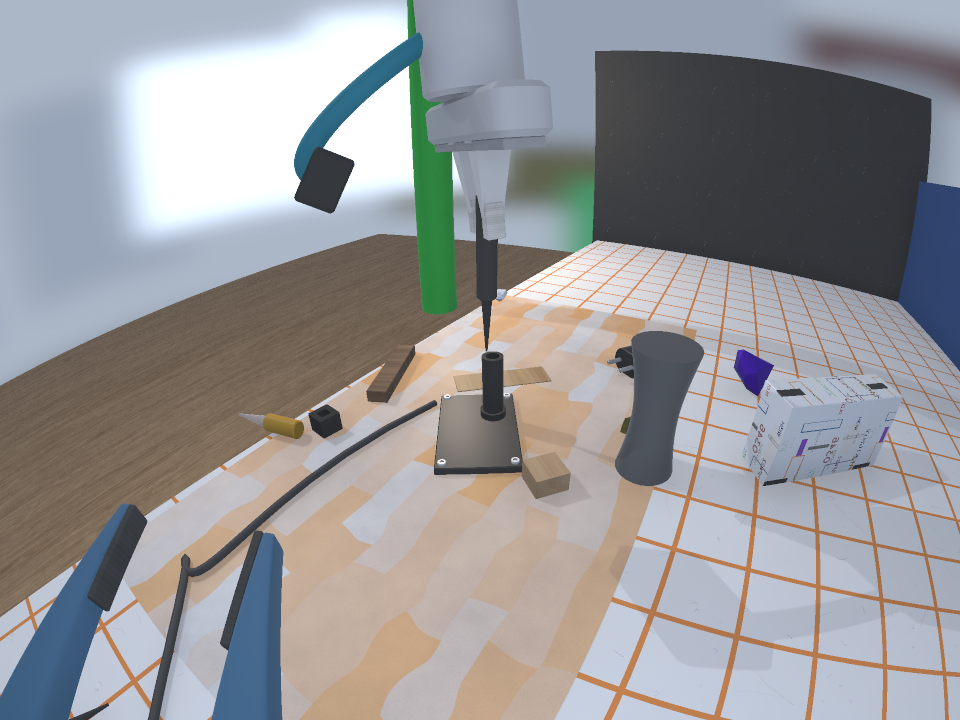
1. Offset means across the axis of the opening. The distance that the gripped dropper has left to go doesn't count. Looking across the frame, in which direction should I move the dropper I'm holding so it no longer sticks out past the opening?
To the right.
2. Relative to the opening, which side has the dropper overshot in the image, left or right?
Left
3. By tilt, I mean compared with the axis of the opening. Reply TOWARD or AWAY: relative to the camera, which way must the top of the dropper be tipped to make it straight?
AWAY
